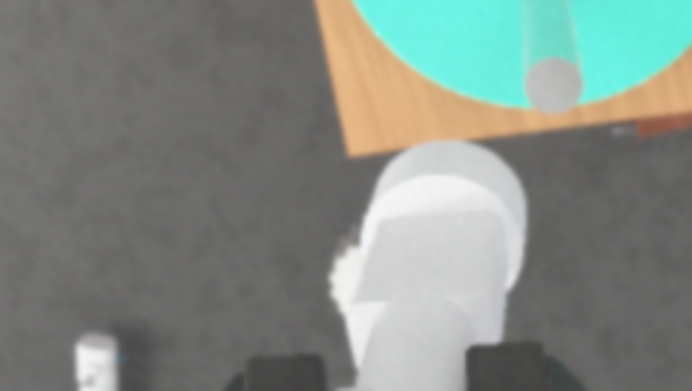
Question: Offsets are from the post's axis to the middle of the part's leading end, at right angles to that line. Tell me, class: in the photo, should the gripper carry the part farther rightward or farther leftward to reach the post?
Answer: It should carry it farther rightward.

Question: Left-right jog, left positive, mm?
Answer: -12.7 mm

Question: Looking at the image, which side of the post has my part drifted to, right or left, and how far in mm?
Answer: Left, 12.7 mm

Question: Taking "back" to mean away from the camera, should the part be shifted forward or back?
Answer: forward

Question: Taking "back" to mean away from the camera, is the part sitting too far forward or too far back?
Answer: too far back

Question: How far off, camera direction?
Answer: 11.0 mm too far from the camera.

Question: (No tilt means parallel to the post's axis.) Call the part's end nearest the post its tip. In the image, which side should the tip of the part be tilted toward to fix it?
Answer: Left
